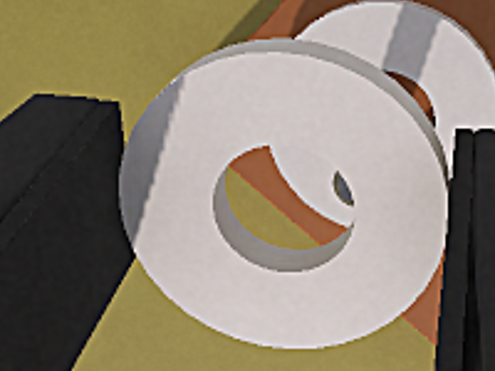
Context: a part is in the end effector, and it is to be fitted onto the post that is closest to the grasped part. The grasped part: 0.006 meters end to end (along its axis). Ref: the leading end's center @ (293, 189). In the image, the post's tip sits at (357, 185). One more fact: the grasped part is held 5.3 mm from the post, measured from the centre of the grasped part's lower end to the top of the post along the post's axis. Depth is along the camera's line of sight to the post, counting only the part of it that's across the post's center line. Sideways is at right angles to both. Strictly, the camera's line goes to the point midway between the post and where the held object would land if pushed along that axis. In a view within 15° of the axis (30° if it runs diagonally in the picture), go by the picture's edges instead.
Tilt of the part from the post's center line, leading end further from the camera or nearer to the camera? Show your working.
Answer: Leading end at (293, 189)
10 mm back along its center line: (276, 225)
If it were straight, that would be at (276, 215)
The difference has a component of 9.3 px further from the camera
At about 7.7 px/mm, that's 9.3 / 7.7 = 1.2 mm
Its back end leans asin(1.2 / 10) = 7° that way, so its leading end points nearer to the camera
Final answer: nearer
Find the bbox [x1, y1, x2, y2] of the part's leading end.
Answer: [135, 38, 450, 322]
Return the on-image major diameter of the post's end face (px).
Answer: 38
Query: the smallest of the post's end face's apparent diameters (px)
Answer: 36
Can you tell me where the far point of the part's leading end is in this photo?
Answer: (232, 307)
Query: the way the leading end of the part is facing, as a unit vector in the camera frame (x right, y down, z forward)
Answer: [0.03, -0.38, 0.92]
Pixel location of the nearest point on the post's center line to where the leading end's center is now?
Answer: (352, 198)
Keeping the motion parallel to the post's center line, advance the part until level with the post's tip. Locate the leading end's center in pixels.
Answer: (300, 177)
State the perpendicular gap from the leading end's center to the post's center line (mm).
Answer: 7.8
